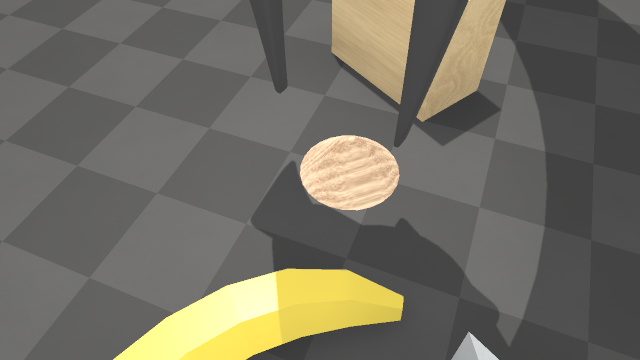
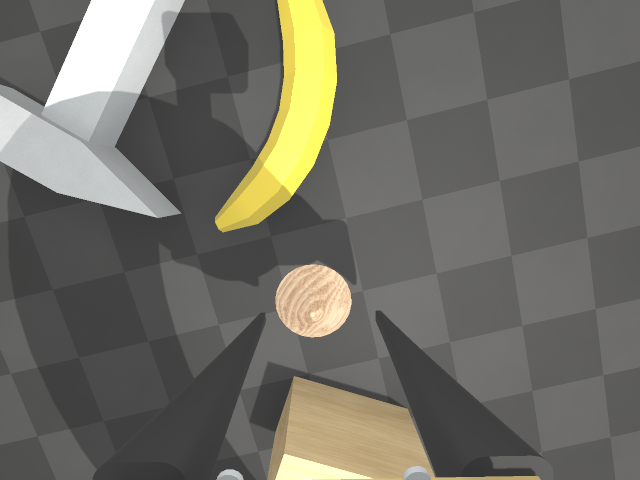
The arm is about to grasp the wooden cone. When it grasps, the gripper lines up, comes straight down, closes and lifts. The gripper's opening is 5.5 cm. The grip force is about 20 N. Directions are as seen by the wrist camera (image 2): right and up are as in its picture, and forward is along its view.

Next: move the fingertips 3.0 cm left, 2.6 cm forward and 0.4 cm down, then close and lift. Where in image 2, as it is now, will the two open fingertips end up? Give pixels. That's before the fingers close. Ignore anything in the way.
(221, 313) and (316, 312)

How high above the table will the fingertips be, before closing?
1.1 cm

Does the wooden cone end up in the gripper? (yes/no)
no
